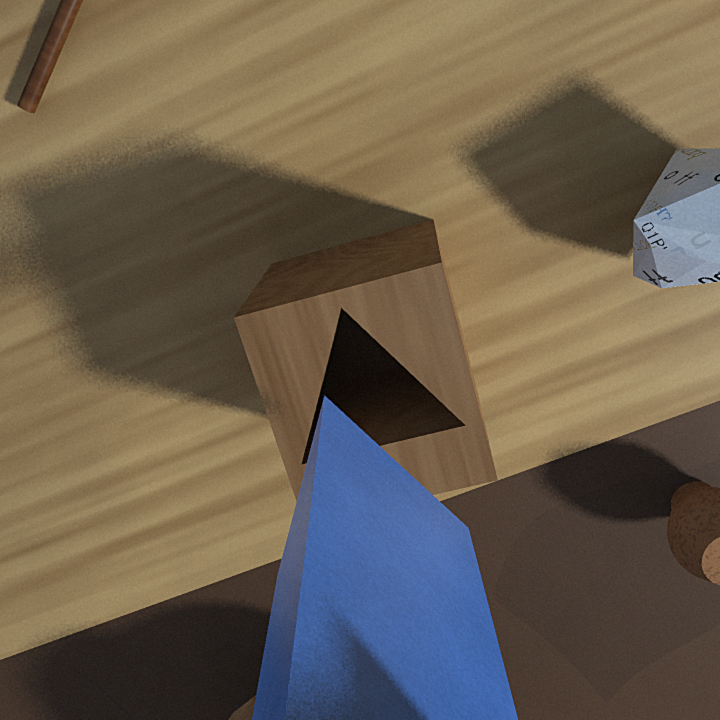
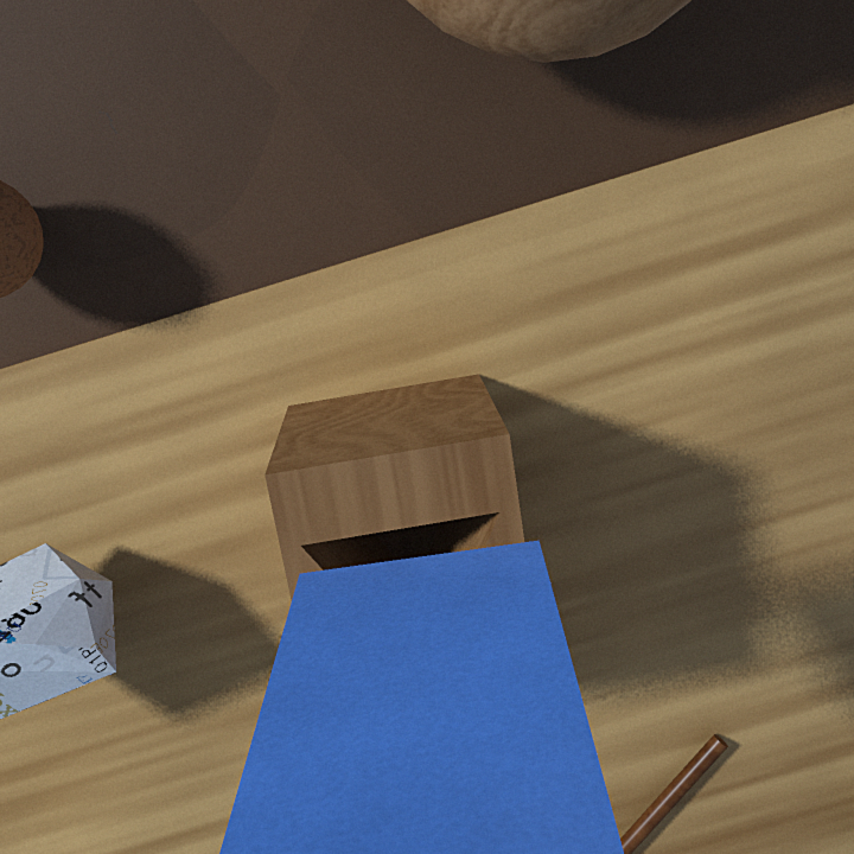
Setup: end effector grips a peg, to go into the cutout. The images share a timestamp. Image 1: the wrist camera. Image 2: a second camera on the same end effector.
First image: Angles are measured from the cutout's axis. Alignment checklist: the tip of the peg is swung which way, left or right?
left
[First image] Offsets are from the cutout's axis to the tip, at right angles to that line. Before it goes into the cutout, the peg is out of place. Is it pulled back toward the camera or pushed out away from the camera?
Pushed out
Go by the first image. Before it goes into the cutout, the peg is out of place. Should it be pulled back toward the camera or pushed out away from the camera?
Pulled back
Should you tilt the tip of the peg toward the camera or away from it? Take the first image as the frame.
toward
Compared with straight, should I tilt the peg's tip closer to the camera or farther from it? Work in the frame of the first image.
Closer to the camera.
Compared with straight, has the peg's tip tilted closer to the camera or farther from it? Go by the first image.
Farther from the camera.
